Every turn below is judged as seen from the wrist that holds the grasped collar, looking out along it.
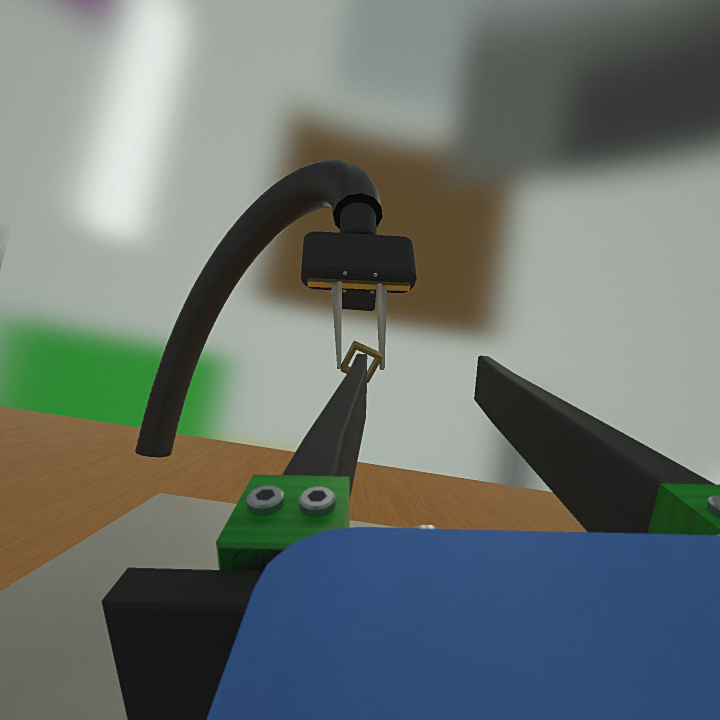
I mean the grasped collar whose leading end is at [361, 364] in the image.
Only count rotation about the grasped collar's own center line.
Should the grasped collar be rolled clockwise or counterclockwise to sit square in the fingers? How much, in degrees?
24° clockwise
